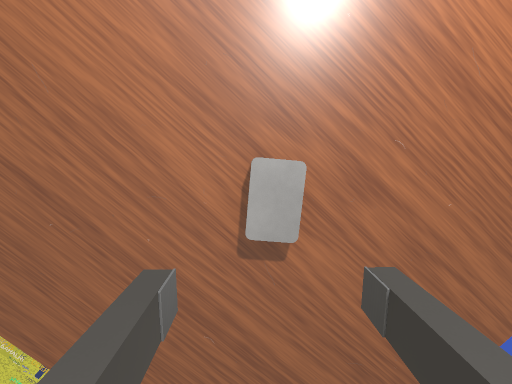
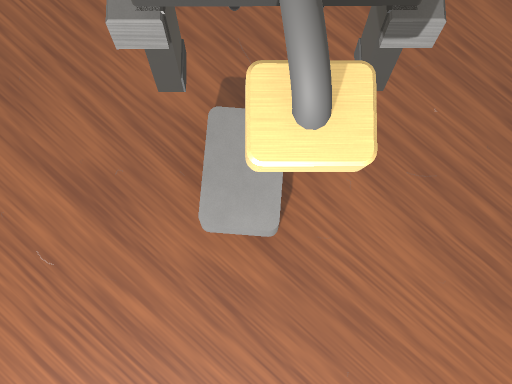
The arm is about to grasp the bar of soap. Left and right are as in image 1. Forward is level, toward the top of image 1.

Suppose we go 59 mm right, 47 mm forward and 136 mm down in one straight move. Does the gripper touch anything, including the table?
Yes.
